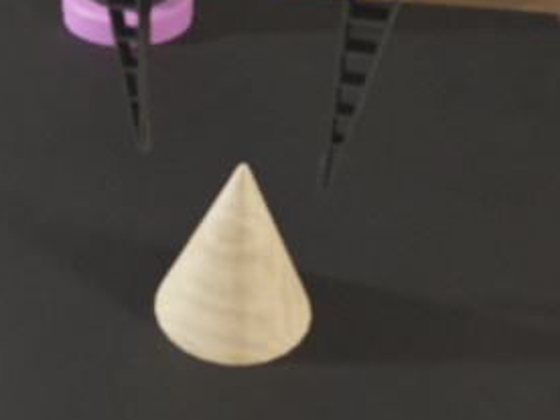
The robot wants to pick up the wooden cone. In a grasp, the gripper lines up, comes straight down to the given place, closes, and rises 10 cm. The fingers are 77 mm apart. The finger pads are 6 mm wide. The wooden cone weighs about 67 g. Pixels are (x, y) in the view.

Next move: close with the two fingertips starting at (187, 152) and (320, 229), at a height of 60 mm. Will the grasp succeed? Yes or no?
No
